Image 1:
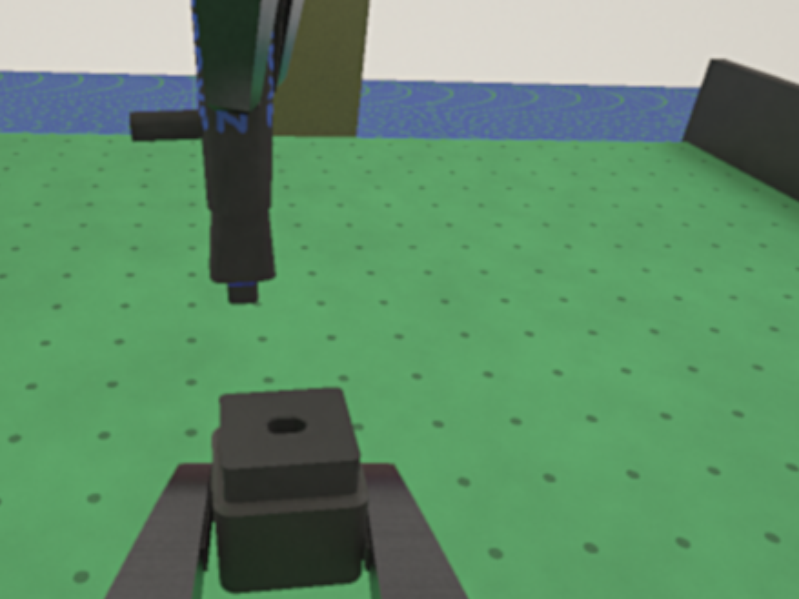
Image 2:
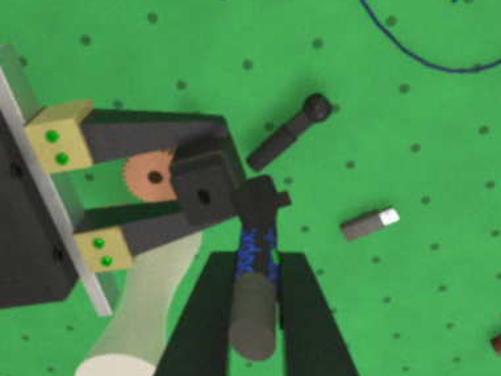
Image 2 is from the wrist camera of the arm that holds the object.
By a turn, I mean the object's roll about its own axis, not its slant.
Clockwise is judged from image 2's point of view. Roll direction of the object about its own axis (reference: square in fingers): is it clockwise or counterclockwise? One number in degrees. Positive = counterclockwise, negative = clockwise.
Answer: 20
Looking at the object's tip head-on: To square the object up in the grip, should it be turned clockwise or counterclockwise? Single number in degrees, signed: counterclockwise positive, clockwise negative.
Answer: 20
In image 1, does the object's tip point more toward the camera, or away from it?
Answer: away
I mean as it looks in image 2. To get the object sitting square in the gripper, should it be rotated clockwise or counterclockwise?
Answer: clockwise
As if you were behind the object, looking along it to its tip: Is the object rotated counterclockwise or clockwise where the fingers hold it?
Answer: counterclockwise
